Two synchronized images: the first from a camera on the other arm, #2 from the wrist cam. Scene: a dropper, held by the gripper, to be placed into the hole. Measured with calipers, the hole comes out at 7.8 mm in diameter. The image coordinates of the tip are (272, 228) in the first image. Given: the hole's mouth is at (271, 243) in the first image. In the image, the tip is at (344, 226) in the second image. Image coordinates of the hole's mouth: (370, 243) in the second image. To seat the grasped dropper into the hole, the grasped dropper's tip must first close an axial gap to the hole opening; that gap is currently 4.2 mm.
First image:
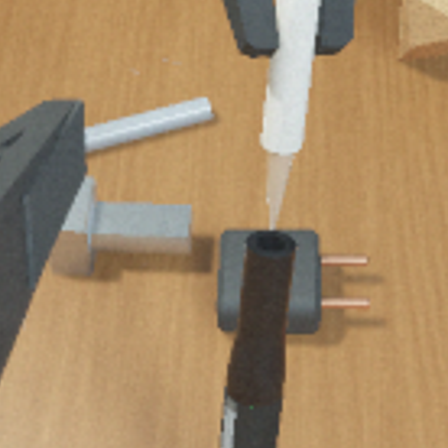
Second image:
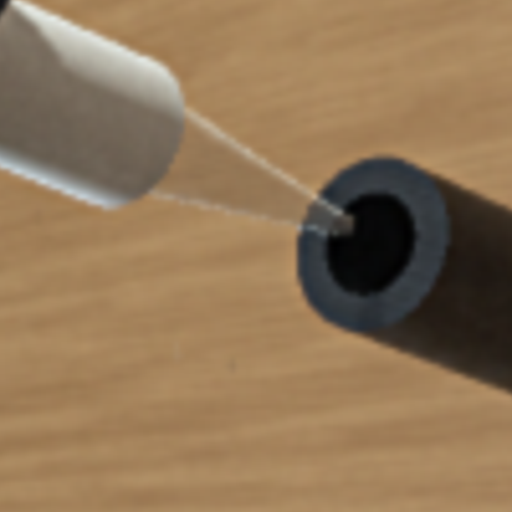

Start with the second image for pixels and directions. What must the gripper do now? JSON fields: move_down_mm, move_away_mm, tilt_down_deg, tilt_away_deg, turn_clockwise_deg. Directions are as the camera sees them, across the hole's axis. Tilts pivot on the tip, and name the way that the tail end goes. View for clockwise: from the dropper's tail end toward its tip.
{"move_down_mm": 0.4, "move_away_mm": 0.6, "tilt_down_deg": 0, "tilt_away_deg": 0, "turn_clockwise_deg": 0}
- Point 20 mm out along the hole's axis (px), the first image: (278, 176)
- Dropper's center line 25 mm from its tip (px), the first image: (281, 142)
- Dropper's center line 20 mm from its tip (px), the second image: (167, 151)
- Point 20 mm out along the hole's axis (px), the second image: (198, 170)
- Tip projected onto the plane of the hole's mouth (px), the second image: (378, 241)
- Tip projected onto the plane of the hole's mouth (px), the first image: (270, 241)
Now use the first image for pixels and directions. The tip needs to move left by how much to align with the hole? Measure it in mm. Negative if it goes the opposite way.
-0.2
